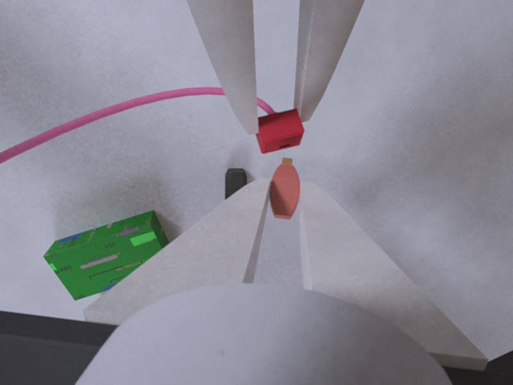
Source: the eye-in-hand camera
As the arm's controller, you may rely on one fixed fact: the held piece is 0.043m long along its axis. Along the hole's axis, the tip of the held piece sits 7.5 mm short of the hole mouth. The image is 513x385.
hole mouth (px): [284, 146]
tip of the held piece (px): [287, 159]
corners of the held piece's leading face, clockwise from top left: [282, 157], [292, 158], [292, 161], [282, 160]
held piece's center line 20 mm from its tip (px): [285, 183]
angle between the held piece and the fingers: 27.3 deg
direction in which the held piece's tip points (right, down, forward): [0.12, -0.73, 0.67]
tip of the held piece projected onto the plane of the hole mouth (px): [283, 148]

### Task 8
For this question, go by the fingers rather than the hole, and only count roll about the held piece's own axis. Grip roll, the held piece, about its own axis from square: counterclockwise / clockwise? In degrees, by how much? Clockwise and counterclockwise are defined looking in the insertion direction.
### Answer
Unclear from this view: probably between 19.0 deg clockwise and 27.0 deg counterclockwise. A closer look or another angle would help.

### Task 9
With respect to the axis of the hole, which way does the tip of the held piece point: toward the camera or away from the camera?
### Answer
away

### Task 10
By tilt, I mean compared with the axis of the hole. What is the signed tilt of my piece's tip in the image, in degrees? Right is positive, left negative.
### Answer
14.7°

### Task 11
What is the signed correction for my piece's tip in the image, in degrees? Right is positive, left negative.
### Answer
-14.7°

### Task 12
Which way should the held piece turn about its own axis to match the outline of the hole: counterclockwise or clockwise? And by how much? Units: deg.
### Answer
Can't tell exactly from this view: probably between 4.0 deg clockwise and 42.0 deg counterclockwise. A closer look or another angle would help.

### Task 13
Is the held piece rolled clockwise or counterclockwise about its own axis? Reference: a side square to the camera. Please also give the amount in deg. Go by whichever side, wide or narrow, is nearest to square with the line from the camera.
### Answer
Can't tell exactly from this view: somewhere between 18.0 deg clockwise and 27.0 deg counterclockwise. I'd look again from closer, or from another side.

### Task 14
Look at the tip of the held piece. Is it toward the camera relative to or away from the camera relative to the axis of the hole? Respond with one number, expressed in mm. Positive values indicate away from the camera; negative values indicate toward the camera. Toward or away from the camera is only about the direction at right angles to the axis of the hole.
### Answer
2
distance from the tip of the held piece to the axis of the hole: 2 mm
